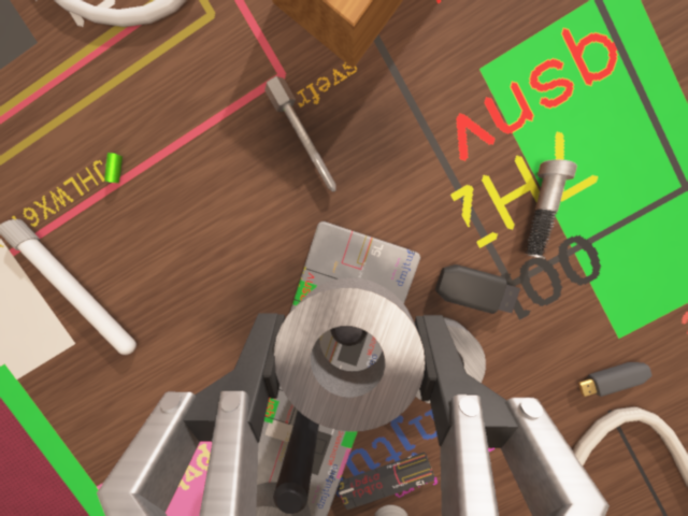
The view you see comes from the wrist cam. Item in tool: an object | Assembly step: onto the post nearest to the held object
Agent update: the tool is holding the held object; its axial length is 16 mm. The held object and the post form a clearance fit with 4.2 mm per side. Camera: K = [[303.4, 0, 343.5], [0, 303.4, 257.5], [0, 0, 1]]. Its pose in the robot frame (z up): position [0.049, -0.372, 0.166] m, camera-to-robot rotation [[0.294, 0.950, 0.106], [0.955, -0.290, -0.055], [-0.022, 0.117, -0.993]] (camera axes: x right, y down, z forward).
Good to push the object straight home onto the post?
Not yet. Tilt the object's tail end 4° to the right, pivoting on its leading end. Then guide it straight on.
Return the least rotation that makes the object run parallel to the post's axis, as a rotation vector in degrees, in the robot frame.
[-4, 1, 0]
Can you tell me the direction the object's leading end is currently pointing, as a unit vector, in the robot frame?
[0.02, 0.07, -1.00]
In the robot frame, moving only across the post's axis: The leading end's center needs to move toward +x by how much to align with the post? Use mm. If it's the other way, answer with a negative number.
-2.8
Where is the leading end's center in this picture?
(351, 340)
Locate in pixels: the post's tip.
(348, 330)
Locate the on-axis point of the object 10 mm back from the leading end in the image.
(349, 353)
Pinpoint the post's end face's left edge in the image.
(335, 330)
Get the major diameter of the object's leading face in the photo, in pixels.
128
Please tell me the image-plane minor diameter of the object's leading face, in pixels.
121
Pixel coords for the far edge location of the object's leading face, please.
(350, 400)
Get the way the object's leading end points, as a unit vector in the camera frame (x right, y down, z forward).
[0.09, -0.12, 0.99]
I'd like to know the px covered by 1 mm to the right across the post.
2.9
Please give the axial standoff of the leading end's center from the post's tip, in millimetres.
2.9
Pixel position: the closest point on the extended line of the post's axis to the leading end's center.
(348, 333)
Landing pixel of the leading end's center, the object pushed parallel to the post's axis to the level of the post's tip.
(351, 337)
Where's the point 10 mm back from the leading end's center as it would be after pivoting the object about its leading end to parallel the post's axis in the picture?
(351, 353)
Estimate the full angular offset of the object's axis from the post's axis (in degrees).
4
